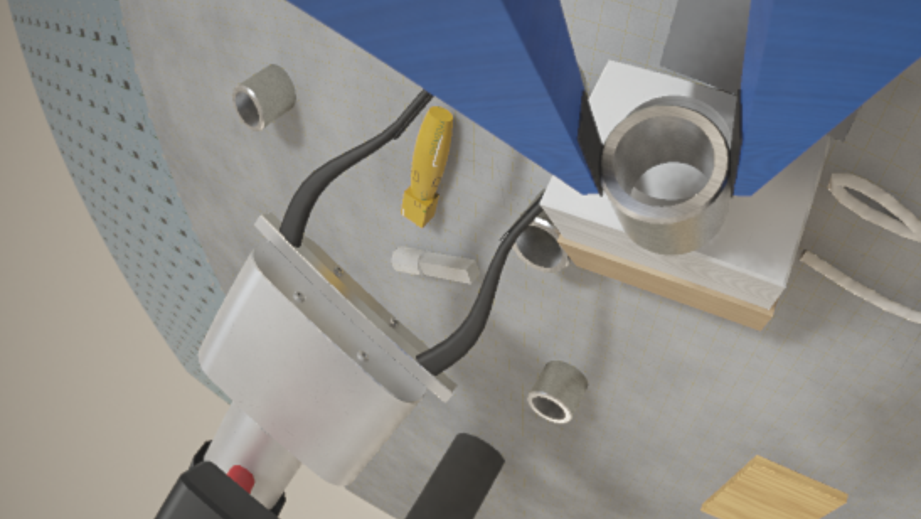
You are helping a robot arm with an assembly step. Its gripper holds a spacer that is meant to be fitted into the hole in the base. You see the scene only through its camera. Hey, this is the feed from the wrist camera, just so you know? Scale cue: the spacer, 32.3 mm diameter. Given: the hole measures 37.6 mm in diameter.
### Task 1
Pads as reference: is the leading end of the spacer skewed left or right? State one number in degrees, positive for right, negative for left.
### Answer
2
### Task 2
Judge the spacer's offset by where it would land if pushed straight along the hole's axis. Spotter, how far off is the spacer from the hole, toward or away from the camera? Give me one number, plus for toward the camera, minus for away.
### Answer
+23.1 mm
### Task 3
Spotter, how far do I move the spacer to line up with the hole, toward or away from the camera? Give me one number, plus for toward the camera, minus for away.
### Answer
-23.1 mm
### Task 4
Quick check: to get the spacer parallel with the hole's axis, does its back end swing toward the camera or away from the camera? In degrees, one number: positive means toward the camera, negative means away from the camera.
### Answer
0
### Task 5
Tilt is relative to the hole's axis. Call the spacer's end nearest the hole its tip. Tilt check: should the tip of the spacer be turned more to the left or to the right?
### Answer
left
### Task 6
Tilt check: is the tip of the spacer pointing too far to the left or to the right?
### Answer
right
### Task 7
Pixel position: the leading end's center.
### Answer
(672, 201)
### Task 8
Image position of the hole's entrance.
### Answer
(672, 144)
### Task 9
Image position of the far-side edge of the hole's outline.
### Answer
(668, 95)
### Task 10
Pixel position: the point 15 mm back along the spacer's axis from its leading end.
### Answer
(667, 180)
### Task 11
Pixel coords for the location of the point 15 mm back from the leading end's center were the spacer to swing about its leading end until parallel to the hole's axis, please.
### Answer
(670, 180)
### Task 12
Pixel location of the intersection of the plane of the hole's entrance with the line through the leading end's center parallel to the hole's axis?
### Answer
(673, 213)
